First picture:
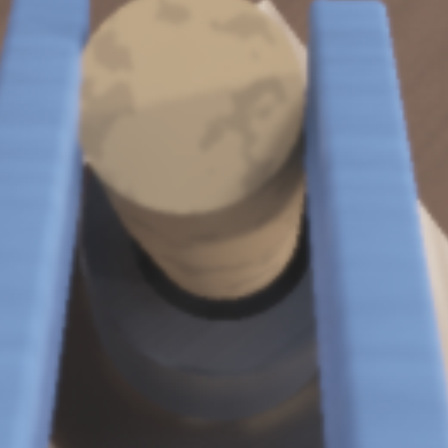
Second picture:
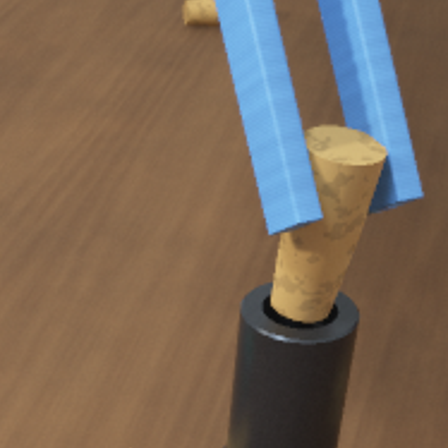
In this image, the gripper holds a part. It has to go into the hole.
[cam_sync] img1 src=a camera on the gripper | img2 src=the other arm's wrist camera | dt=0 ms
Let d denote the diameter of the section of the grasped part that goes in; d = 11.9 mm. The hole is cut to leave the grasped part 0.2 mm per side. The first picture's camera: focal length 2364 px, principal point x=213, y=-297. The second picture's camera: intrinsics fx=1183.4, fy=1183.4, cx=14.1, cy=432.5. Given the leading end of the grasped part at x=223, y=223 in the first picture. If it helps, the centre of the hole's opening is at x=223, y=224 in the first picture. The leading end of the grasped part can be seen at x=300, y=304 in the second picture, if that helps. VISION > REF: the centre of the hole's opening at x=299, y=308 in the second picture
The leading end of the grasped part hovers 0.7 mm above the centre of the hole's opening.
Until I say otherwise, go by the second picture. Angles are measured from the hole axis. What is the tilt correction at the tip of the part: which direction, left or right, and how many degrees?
Right, 6°
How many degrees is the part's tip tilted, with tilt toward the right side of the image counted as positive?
-6°
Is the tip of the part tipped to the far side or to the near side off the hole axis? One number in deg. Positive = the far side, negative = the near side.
0
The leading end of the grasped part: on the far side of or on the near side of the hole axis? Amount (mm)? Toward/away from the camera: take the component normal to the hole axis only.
Far side, 0.1 mm
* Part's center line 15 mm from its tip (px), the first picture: x=206, y=162
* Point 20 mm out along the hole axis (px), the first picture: x=229, y=164
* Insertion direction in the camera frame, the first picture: [-0.01, 0.38, 0.93]
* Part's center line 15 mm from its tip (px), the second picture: x=322, y=224
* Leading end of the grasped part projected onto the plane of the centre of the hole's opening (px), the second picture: x=299, y=308
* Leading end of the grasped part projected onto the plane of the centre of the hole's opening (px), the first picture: x=223, y=225
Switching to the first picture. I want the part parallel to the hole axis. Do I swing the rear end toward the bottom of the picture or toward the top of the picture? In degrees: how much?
Down, 4°
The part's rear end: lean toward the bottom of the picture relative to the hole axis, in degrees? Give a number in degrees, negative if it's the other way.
-4
